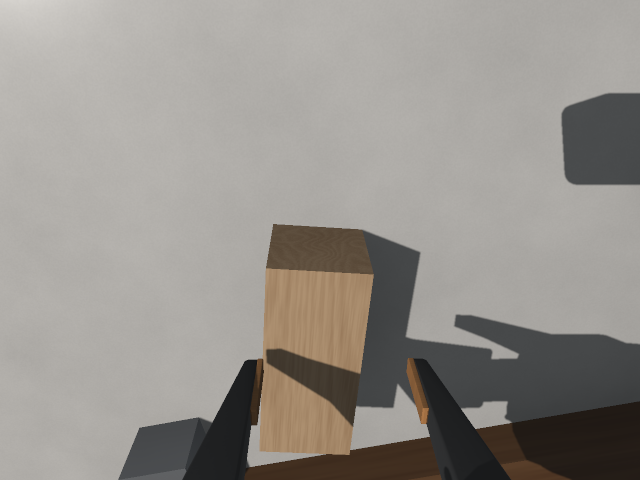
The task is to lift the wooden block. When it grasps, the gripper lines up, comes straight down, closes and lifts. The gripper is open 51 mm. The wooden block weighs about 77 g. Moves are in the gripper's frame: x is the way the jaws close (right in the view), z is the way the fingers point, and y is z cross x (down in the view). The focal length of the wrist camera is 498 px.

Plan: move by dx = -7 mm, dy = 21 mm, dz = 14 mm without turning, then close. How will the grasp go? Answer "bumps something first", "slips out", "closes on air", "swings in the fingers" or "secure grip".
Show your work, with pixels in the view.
Open fingertips: (251, 385) and (379, 384)
Their height above the table: 35 mm
Way in: clear.
The fingers overlap it by 5 mm from their tips.
Width at the pads: 37 mm
Once gripped, the pads press on it head-on.
Weight: about 77 g
Center of mass: (311, 339), 11 mm horizontally from the middle of where it's gripped
The pads can hold that.
Answer: secure grip

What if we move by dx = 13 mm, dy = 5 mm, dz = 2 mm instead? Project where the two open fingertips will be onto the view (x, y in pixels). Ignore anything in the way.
(300, 371) and (440, 370)

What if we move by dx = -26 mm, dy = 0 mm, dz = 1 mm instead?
(191, 363) and (335, 362)

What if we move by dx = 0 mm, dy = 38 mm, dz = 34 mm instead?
(272, 385) and (386, 384)

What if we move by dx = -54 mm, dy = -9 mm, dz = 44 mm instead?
(142, 284) and (263, 284)
